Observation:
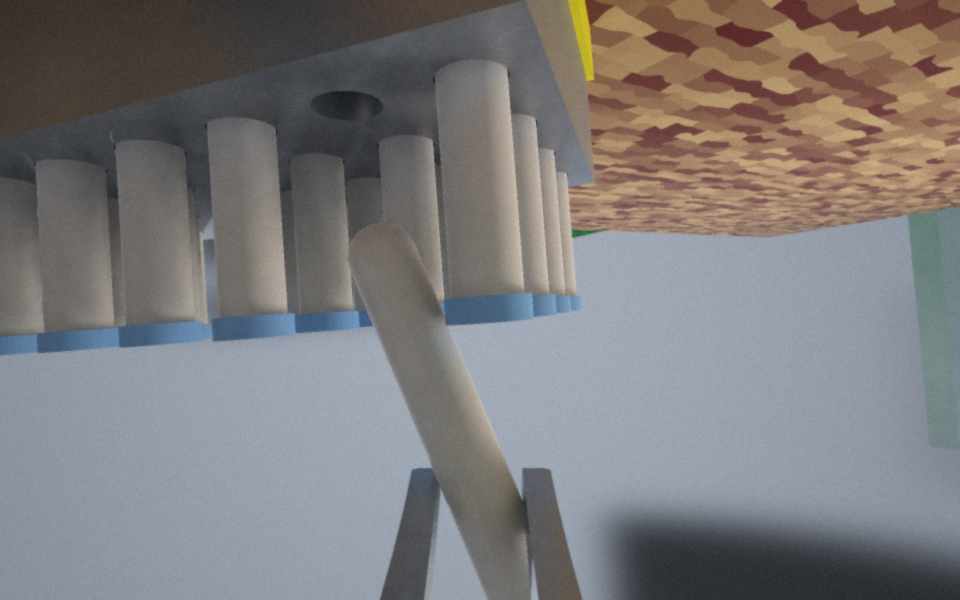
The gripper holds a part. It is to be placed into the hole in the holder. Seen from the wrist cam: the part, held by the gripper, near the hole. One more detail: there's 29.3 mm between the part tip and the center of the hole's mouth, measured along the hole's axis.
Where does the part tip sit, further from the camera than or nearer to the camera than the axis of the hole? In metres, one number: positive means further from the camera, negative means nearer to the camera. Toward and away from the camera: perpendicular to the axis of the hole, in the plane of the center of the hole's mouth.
-0.0028
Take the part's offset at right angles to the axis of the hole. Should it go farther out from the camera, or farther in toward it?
Farther out from the camera, 2.8 mm.
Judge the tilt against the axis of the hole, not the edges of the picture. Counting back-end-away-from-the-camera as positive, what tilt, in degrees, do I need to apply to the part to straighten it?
5 degrees
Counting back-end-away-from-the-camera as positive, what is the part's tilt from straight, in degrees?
-5 degrees
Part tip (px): [370, 226]
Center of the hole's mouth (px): [347, 106]
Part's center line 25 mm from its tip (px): [411, 326]
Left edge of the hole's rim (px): [310, 105]
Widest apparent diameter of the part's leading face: 14 px
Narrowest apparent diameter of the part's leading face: 3 px
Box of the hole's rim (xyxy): [310, 90, 383, 120]
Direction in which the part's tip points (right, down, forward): [-0.39, -0.92, 0.03]
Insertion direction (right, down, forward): [-0.07, -1.00, 0.03]
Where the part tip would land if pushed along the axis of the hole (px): [361, 101]
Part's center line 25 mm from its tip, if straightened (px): [377, 334]
